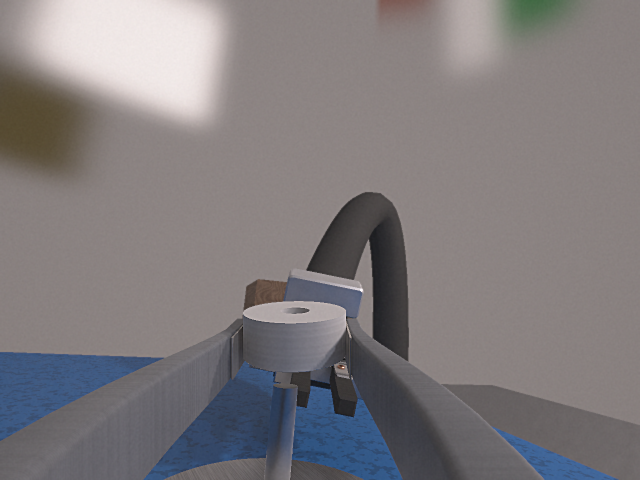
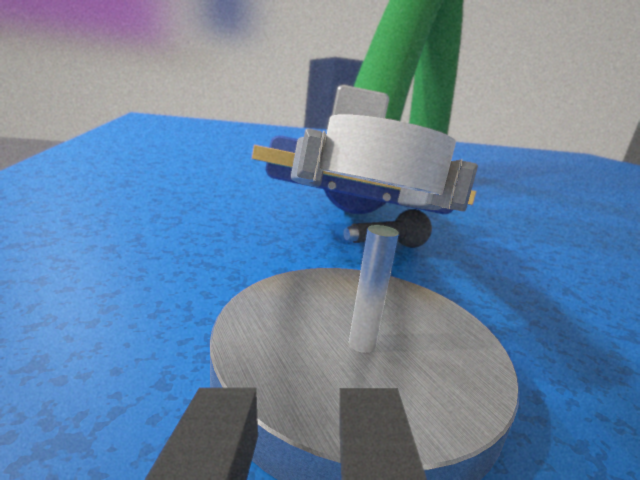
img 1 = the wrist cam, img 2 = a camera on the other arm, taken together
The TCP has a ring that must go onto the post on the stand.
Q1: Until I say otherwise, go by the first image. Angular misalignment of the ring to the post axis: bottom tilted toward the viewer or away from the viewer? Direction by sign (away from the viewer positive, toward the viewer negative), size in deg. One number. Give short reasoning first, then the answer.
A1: If it were straight, the ring would be seen about 84° from end-on
It's seen about 71° from end-on
Its tail end leans 84 - 71 = 13° toward the viewer, so its bottom points away from the viewer
Answer: 13
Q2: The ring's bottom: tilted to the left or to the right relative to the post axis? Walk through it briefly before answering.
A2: Bottom at (295, 352)
10 mm back along its center line: (295, 326)
If it were straight, that would be at (297, 326)
The difference has a component of 2.3 px to the left
At about 2.55 px/mm, that's 2.3 / 2.55 = 0.9 mm
Its tail end leans asin(0.9 / 10) = 5° that way, so its bottom points to the right
Answer: Right
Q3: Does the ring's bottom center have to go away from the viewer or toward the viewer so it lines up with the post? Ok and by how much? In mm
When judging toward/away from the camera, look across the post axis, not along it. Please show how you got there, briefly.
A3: The first image: bottom at (295, 352), post at (285, 385)
The second image: bottom at (379, 182), post at (383, 230)
Let g be the gap along the axis, d the offset away from the first image's camera, and s the offset to the right in the first image
s ≈ 2.5 mm
In the first image it looks 12.0 mm out along the axis: 0.98 g + 0.19 d = 12.0
In the second image it looks 15.1 mm out along the axis: 0.94 g - 0.33 d - 0.06 s = 15.1
Solving: g = 13.7 mm, d = -7.3 mm
Answer: 7.3 mm away
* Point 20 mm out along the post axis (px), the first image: (290, 334)
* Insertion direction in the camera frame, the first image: [-0.08, 0.97, -0.22]
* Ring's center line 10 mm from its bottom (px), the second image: (387, 151)
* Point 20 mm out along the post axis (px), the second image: (394, 168)
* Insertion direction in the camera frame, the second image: [-0.11, 0.92, 0.39]
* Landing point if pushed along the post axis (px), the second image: (372, 222)
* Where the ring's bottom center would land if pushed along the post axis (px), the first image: (291, 390)
